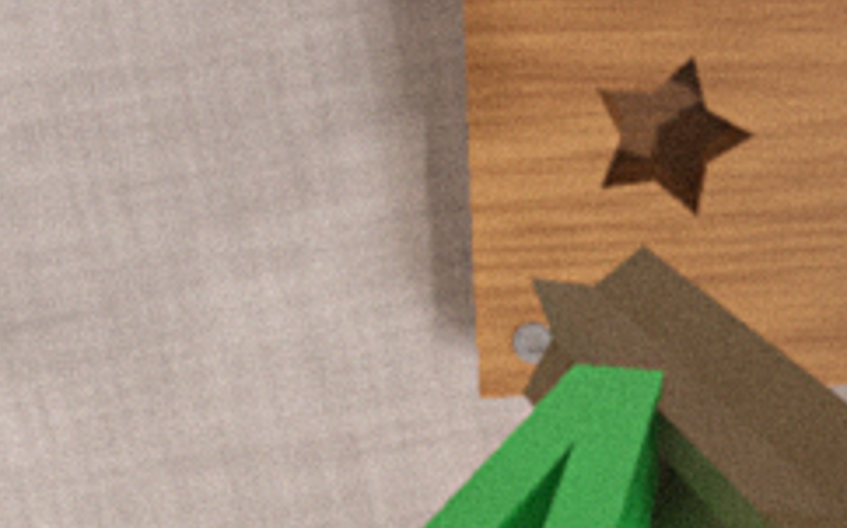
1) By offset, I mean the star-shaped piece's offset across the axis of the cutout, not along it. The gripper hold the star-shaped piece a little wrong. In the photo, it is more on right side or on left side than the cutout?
Left side
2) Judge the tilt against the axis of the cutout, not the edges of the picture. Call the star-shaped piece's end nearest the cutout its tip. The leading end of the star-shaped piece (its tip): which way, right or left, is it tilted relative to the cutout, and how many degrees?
Left, 13°
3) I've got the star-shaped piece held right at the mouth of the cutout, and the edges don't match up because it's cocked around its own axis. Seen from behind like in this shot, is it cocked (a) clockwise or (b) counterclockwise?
a
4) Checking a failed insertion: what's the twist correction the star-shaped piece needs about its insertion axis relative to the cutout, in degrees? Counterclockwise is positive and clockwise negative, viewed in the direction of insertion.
6°
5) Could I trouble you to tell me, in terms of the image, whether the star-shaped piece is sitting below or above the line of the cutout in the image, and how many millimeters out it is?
Below, 5 mm
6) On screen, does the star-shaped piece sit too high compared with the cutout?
No
